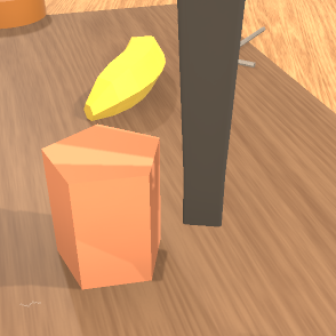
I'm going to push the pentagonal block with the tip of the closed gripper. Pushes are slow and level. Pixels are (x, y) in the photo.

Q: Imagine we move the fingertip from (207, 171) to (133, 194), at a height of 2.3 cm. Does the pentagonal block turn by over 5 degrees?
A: No
